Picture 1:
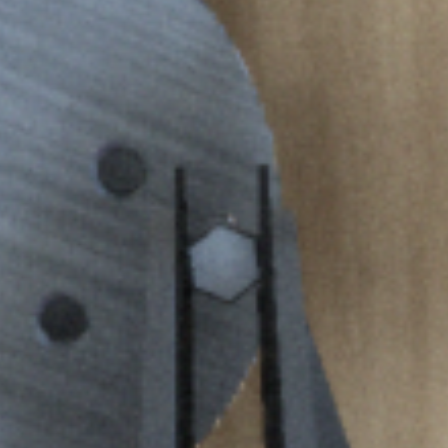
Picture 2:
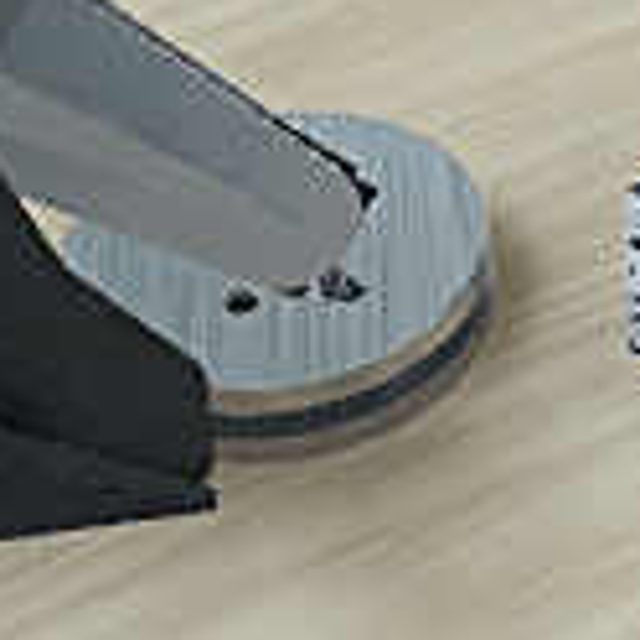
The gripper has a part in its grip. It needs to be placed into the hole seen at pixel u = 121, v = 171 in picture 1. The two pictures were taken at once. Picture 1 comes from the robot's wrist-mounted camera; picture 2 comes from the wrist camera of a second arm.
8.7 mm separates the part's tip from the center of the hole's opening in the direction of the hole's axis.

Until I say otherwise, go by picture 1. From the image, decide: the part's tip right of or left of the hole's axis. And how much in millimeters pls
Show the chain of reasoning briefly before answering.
Tip at (223, 233), hole at (121, 171)
Gap along the axis ≈ 8.7 mm
Pushed straight in, it lands at (217, 223)
Its miss has a component of 94.5 px right
Scale that way ≈ 9.72 px/mm
Offset = 94.5 / 9.72 = 9.7 mm
Final answer: 9.7 mm right
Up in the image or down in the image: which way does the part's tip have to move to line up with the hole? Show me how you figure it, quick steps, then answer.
Tip at (223, 233), hole at (121, 171)
Gap along the axis ≈ 8.7 mm
Pushed straight in, it lands at (217, 223)
Its miss has a component of 53.1 px down in the image
Scale that way ≈ 9.79 px/mm
Offset = 53.1 / 9.79 = 5.4 mm
Final answer: Up
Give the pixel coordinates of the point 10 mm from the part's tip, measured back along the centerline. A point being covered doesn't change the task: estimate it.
(224, 248)
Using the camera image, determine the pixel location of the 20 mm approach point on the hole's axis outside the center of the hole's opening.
(121, 189)
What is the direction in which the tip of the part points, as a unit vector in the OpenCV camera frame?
[-0.07, -0.23, 0.97]
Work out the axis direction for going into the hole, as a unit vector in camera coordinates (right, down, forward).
[-0.14, -0.22, 0.96]
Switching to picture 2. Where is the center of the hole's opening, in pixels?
(347, 289)
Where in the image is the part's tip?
(335, 294)
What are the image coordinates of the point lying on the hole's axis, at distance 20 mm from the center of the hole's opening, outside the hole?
(334, 187)
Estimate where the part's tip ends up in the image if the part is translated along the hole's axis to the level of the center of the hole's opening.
(341, 337)
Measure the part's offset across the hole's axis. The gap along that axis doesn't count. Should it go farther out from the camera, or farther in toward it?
Farther out from the camera, 10.9 mm.
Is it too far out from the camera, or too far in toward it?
Too far in toward the camera, 10.9 mm.
